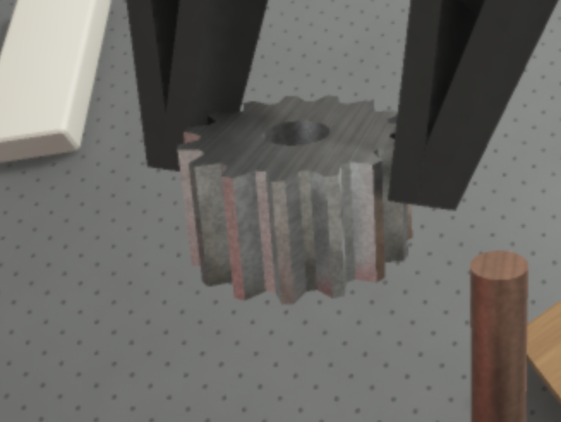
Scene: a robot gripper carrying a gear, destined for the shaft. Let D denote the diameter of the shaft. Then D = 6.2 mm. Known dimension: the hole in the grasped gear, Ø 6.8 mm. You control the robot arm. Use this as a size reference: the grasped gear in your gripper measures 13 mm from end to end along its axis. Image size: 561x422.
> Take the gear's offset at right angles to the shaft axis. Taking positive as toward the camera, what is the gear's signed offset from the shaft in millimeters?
-6 mm

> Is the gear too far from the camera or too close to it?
Too far from the camera, by 6 mm.

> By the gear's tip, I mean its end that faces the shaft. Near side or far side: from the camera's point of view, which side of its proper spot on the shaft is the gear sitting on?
Far side

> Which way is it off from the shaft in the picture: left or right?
Left

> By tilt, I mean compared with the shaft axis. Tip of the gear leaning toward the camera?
No

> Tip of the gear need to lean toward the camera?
Yes

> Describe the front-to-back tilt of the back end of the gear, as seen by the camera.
Leaning toward the camera
